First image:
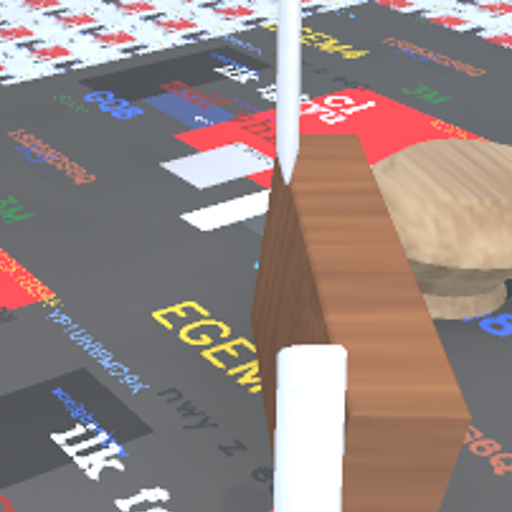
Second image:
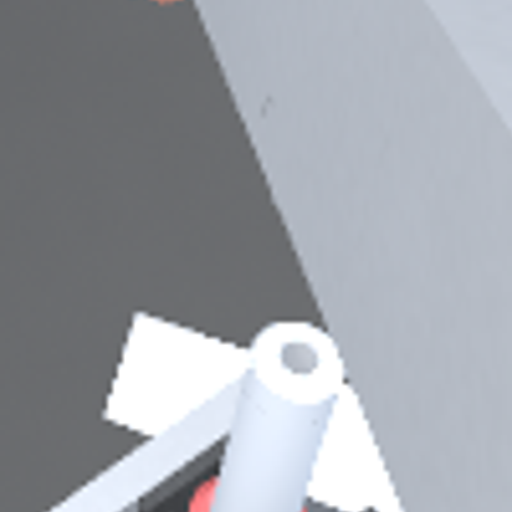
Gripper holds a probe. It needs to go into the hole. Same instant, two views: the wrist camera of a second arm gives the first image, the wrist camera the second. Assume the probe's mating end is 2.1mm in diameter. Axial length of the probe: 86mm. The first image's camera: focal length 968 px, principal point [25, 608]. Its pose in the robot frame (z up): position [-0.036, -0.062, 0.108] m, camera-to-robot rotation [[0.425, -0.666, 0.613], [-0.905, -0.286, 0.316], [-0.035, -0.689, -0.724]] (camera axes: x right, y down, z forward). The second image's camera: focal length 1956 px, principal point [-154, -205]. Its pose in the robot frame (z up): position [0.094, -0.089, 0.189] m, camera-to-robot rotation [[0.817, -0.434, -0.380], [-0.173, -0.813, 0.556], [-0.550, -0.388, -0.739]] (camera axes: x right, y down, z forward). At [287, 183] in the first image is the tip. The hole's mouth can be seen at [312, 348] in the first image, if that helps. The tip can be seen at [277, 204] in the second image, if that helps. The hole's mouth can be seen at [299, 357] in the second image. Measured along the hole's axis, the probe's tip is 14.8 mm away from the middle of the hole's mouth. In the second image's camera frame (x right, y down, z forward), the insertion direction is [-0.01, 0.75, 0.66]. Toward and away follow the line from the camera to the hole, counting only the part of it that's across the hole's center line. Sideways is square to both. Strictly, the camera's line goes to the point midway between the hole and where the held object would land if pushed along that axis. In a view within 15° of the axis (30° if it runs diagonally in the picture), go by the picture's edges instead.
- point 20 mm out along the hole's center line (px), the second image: [351, 177]

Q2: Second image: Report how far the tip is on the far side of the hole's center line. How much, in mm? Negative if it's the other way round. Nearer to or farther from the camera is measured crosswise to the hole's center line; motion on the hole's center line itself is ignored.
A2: +0.5

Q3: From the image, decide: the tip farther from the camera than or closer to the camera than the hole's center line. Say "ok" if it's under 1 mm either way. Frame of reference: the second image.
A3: ok
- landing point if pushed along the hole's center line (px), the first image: [282, 345]

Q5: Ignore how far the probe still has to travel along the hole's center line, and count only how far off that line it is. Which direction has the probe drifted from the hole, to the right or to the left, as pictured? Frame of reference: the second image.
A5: It has drifted to the left.
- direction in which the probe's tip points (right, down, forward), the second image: [0.05, 0.75, 0.66]
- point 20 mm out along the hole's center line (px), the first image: [319, 132]
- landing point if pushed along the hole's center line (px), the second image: [244, 333]

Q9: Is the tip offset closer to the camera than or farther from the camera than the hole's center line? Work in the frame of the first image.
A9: closer

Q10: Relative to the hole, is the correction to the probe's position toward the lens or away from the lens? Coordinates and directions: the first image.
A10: Away from the lens
